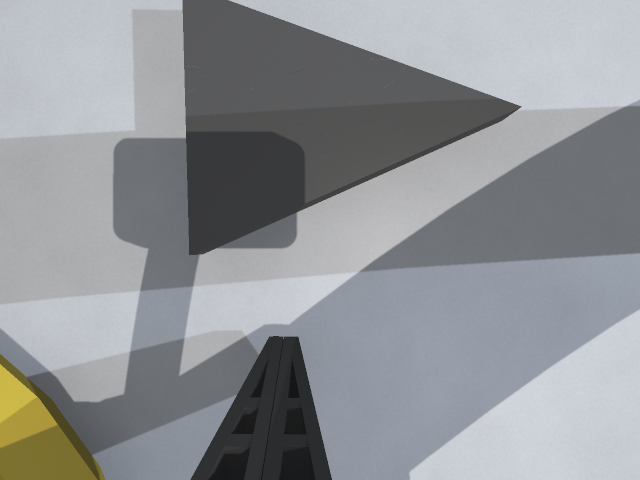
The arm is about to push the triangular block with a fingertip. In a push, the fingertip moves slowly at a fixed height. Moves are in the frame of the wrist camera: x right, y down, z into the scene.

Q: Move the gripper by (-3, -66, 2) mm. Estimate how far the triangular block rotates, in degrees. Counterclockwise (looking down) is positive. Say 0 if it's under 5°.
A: -26

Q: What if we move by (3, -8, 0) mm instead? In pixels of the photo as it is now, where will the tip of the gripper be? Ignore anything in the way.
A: (294, 333)

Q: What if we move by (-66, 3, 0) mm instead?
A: (56, 371)
